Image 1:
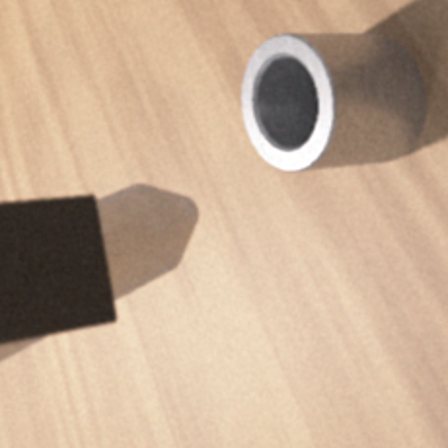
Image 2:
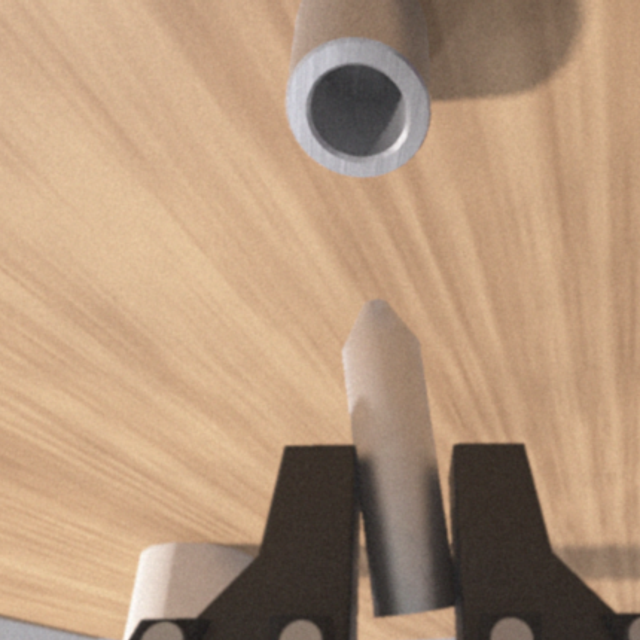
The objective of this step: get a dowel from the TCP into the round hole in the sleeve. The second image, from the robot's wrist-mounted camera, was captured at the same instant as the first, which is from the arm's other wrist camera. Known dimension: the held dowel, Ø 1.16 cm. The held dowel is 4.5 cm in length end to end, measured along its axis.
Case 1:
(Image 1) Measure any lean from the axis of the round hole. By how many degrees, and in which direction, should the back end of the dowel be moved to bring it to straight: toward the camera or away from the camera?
10°, away from the camera
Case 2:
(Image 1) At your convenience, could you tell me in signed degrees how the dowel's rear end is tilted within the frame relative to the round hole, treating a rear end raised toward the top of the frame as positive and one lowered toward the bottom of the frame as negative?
-12°
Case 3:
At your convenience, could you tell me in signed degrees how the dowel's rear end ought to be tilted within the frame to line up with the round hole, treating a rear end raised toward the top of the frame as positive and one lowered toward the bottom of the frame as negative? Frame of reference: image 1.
+12°
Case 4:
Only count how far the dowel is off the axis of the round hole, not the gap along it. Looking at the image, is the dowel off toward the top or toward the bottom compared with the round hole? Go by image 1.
It's off toward the bottom of the image.
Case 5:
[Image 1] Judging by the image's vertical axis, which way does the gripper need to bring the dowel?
Up
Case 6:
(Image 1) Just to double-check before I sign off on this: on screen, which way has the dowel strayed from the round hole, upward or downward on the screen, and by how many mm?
Downward, 14 mm
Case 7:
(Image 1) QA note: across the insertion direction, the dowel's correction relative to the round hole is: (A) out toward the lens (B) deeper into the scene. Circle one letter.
B
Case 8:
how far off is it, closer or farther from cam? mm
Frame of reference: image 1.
closer, 5 mm
